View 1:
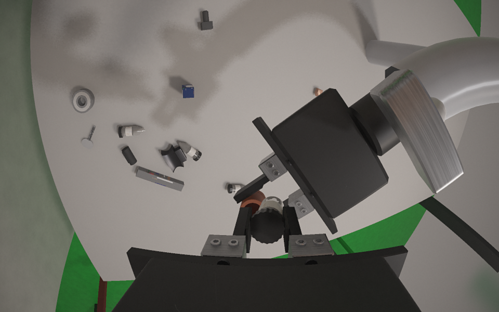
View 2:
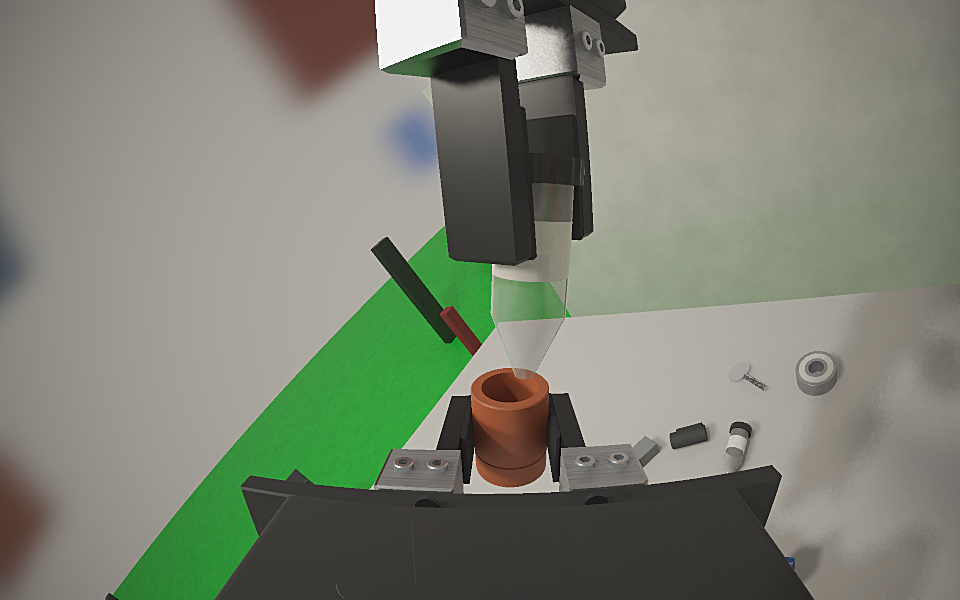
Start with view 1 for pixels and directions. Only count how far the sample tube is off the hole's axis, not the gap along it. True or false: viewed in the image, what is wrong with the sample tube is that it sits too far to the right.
True
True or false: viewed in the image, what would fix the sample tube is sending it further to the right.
False
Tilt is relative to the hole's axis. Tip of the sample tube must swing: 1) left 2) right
1
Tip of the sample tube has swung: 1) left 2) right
2
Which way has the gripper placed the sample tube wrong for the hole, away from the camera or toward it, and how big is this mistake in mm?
Toward the camera, 17 mm.
